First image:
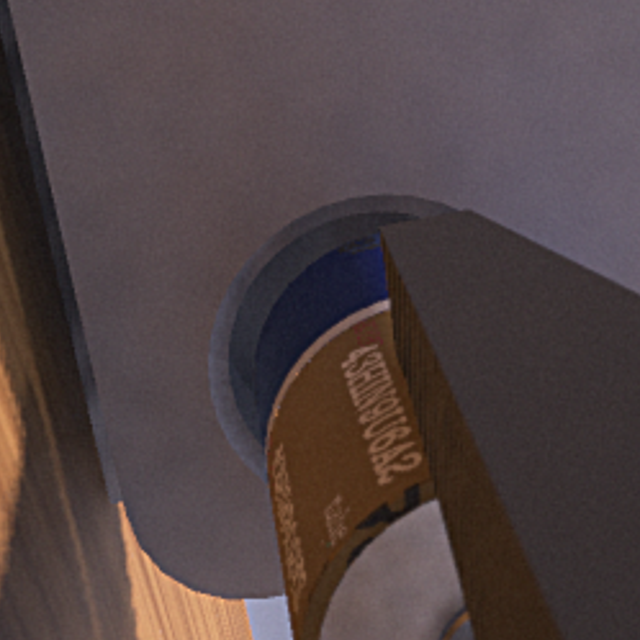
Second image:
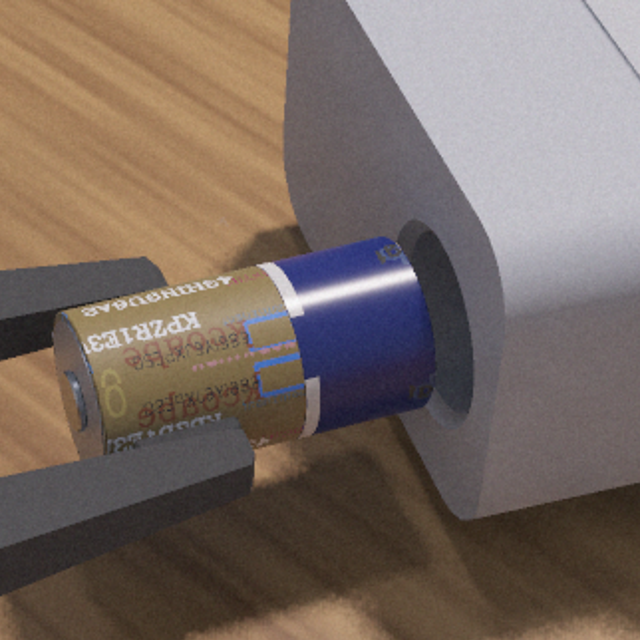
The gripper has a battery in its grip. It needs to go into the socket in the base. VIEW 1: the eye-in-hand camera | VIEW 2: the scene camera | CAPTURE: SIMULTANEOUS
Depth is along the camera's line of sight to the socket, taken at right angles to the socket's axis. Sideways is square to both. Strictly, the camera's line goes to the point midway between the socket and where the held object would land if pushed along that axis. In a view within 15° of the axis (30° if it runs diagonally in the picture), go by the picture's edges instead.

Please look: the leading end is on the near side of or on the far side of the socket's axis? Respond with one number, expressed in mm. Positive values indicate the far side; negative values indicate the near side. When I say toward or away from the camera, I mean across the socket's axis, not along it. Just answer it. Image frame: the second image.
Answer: 0
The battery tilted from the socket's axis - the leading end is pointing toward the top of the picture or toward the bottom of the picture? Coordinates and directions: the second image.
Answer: Up
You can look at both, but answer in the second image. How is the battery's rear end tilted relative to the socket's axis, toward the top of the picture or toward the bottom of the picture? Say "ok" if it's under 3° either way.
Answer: ok
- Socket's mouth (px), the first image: (375, 362)
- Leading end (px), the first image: (395, 369)
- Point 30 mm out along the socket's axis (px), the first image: (427, 484)
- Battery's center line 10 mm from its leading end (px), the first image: (411, 410)
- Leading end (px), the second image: (401, 322)
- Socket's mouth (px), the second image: (432, 325)
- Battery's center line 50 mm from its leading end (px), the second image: (78, 400)
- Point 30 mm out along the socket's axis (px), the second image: (238, 365)
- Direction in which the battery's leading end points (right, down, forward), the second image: [0.95, -0.24, 0.18]
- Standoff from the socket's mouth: 5 mm
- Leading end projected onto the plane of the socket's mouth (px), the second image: (431, 315)
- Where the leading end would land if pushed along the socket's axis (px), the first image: (388, 353)
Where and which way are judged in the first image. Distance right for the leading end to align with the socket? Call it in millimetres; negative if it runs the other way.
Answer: -1
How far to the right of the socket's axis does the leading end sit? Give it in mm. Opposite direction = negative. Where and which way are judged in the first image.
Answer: 1
